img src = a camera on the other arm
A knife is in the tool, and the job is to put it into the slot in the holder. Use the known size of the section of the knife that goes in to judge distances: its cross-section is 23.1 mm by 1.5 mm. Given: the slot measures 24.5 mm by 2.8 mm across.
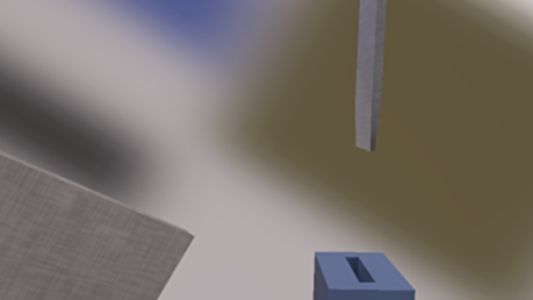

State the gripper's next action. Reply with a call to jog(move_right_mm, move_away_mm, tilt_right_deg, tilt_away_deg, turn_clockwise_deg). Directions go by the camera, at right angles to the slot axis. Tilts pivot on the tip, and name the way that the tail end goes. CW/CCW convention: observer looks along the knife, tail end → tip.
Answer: jog(0.0, 0.2, 0, 0, 0)
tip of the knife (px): [364, 148]
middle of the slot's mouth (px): [358, 268]
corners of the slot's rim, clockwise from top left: [344, 256], [358, 256], [375, 282], [359, 282]
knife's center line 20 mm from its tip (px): [370, 31]
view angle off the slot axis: 79°
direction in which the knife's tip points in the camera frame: [0.00, 0.97, 0.25]
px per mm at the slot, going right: 5.4
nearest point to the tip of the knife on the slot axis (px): [364, 148]
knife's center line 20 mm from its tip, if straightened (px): [370, 31]
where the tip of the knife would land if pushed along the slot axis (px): [358, 268]
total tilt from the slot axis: 0°
